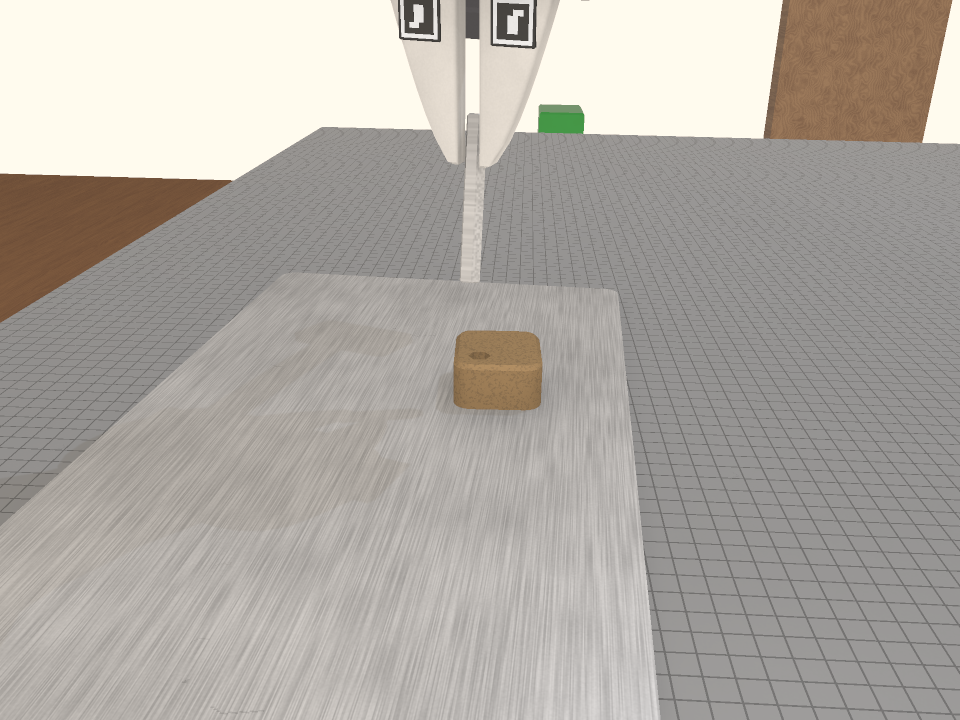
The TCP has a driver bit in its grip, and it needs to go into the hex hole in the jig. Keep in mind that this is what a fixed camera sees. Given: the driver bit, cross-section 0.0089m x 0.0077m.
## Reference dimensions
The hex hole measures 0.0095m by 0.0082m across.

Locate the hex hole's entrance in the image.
(479,355)
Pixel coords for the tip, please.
(469,282)
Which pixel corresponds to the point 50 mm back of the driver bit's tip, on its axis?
(475,155)
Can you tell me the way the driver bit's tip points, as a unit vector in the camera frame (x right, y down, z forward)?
[-0.05, 0.98, 0.18]
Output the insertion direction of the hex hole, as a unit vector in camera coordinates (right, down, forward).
[-0.02, 0.92, 0.38]
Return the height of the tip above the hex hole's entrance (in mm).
32.6 mm
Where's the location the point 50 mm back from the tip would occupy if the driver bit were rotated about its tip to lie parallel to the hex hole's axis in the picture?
(471,156)
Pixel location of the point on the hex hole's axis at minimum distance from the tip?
(480,281)
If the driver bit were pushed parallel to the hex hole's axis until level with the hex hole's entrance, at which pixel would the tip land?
(468,356)
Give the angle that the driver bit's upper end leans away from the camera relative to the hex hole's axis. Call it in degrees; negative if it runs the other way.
+12
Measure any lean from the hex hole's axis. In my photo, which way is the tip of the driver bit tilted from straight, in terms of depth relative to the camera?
Toward the camera
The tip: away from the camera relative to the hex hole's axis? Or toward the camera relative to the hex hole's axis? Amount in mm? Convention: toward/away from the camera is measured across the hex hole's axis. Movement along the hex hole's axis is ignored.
toward, 1.2 mm
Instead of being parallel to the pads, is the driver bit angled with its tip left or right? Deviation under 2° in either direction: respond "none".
right
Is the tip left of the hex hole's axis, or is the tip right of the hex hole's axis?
left
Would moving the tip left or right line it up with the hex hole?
right
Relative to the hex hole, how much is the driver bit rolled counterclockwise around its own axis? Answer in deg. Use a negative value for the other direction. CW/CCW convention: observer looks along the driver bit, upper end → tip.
-23
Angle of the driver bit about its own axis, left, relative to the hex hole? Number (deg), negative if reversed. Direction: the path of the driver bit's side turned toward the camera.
+23
